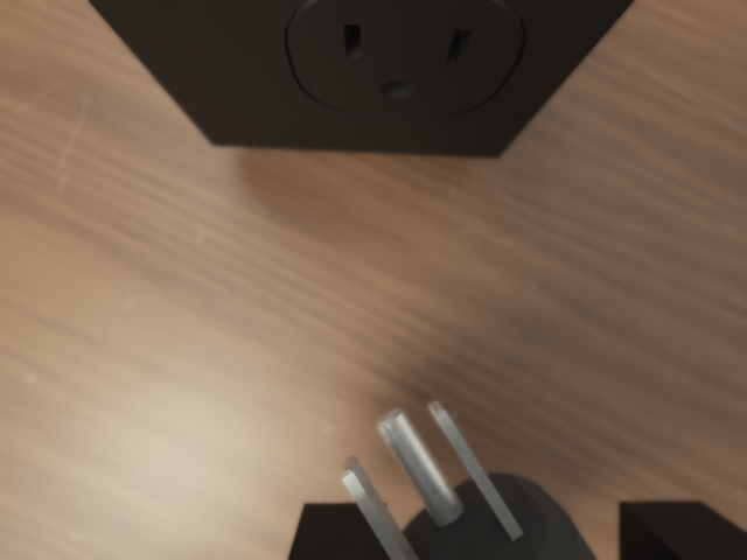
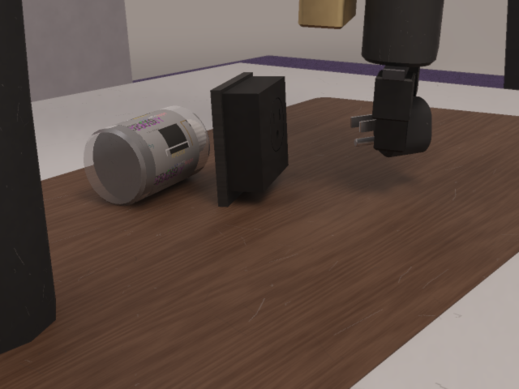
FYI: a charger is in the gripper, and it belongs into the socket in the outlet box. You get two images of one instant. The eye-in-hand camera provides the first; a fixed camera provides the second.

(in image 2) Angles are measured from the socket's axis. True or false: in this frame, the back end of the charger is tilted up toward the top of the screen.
True
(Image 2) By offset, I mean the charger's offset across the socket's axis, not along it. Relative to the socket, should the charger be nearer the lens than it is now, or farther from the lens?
Nearer
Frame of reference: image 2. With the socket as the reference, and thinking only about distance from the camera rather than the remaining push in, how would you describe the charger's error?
Further from the camera than the target
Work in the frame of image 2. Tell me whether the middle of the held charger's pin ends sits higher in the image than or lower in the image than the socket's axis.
lower
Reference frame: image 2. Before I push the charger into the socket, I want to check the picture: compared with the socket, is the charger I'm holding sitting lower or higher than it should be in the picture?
lower
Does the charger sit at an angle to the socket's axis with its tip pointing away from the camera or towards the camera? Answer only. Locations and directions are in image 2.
towards
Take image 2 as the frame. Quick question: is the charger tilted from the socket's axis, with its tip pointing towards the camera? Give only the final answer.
yes
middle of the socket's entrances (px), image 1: (401, 68)
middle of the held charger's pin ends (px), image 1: (389, 425)
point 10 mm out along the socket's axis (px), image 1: (399, 141)
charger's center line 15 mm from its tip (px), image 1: (451, 523)
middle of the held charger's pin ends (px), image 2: (355, 133)
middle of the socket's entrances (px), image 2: (277, 124)
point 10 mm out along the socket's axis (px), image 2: (293, 125)
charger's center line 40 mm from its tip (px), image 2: (416, 124)
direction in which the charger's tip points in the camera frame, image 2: [-0.95, 0.15, -0.27]
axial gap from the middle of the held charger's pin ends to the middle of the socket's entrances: 47.2 mm
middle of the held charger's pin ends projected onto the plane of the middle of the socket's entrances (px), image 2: (277, 131)
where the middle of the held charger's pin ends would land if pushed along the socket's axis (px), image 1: (399, 85)
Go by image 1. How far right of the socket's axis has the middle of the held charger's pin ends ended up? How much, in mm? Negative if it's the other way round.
-0.2
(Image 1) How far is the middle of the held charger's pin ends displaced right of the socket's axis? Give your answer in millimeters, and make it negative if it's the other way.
-0.2
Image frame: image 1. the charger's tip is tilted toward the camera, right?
yes
